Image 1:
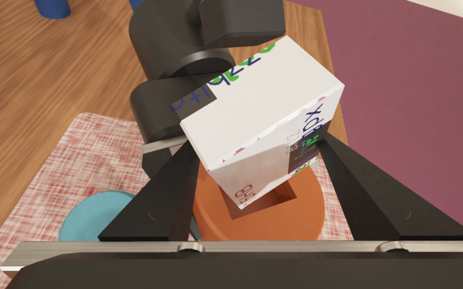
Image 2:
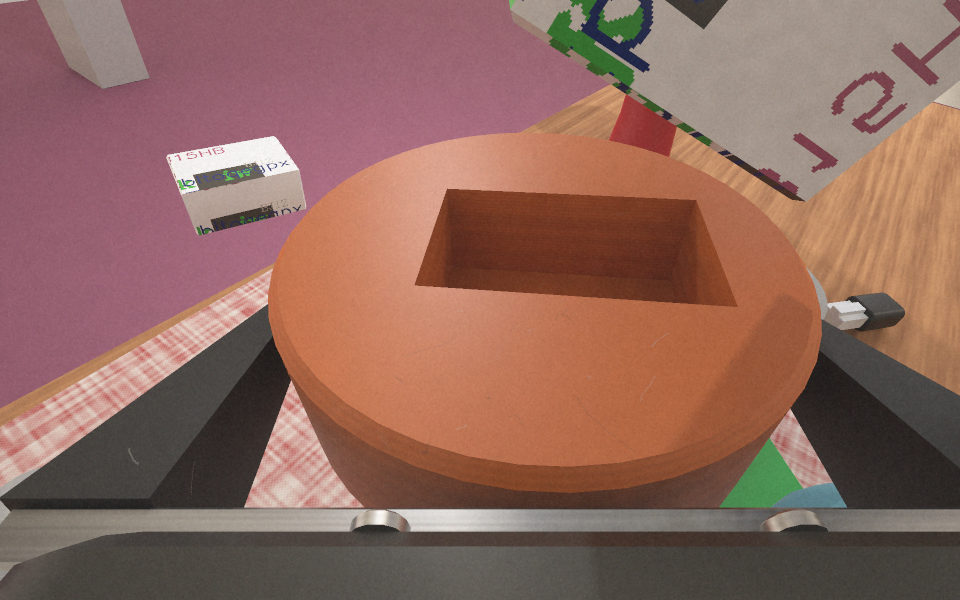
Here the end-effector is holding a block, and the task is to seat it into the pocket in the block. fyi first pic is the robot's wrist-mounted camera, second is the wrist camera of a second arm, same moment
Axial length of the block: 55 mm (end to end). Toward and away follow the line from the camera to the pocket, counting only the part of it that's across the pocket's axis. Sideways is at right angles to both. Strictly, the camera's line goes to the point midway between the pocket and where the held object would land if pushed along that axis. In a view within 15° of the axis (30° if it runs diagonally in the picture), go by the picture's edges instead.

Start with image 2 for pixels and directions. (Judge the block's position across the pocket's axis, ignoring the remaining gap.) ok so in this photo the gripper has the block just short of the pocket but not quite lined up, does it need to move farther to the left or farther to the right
farther to the left
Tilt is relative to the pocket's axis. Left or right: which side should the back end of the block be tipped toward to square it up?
Left
